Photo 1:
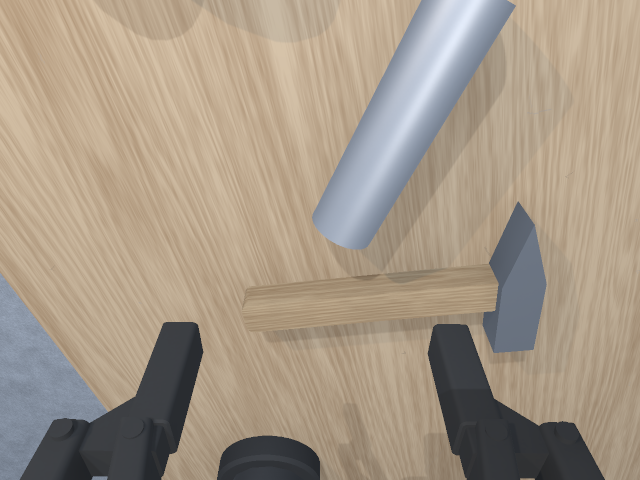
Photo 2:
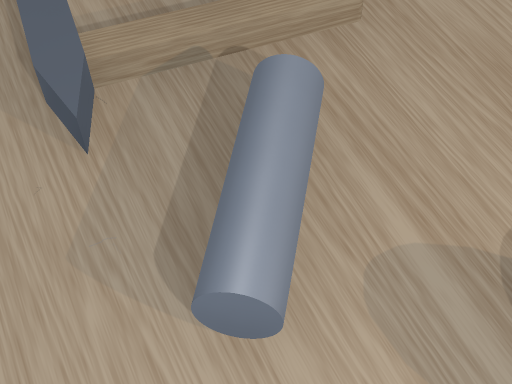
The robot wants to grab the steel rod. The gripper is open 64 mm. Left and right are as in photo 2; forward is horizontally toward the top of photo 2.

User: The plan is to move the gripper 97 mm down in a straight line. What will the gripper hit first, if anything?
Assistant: Nothing
